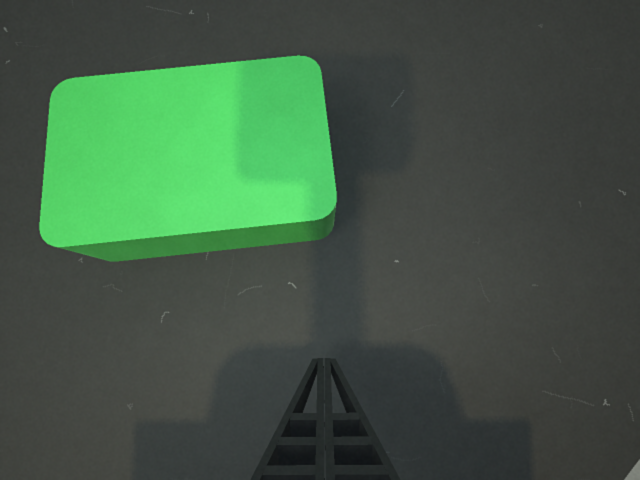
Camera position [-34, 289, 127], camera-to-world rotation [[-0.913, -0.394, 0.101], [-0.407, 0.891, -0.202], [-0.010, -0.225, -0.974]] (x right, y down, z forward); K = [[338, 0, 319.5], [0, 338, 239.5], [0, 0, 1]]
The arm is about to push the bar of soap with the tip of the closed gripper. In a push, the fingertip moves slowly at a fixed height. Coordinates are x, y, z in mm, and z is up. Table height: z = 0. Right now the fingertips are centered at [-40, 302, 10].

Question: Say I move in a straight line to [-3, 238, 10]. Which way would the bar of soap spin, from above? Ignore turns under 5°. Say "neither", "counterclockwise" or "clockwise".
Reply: counterclockwise

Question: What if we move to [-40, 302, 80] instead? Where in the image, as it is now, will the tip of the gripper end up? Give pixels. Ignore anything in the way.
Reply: [326, 432]

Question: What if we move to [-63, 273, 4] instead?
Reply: [417, 308]

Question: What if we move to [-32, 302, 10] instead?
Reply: [301, 352]
